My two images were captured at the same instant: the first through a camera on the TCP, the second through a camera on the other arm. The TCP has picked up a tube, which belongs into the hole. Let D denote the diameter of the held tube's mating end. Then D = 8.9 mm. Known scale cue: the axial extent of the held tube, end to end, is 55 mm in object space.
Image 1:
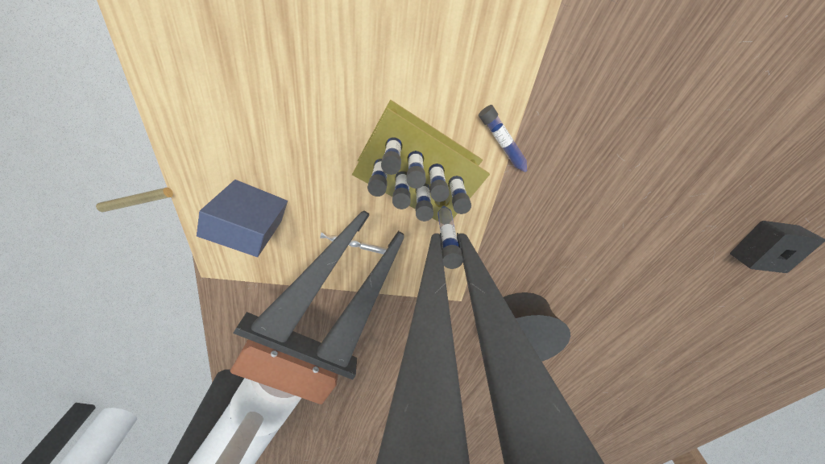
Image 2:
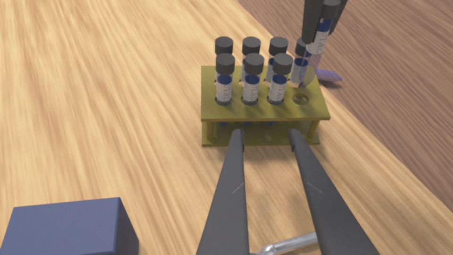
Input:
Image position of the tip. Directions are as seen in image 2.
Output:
(303, 86)

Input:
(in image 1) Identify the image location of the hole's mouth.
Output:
(442, 200)

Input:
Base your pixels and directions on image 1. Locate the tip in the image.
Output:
(443, 207)

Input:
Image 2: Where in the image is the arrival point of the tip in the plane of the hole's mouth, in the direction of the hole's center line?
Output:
(299, 98)

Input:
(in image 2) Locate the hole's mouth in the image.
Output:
(300, 99)

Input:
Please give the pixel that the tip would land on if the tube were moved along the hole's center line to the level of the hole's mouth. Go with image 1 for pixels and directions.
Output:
(442, 200)

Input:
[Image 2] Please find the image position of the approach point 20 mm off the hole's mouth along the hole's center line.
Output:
(307, 74)

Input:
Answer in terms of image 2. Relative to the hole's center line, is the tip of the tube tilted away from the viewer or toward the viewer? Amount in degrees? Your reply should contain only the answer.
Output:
0.0°

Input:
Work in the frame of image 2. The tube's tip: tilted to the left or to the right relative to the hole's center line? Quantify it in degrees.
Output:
0.0°

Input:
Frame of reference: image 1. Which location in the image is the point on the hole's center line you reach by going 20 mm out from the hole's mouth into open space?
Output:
(444, 216)

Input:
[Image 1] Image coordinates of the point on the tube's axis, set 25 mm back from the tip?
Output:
(447, 228)

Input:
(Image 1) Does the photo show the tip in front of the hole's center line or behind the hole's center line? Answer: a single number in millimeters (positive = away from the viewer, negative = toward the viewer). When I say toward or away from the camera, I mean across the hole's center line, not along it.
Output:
-1

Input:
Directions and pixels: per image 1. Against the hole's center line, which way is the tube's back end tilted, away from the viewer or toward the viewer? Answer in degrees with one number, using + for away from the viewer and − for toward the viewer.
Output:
0.0
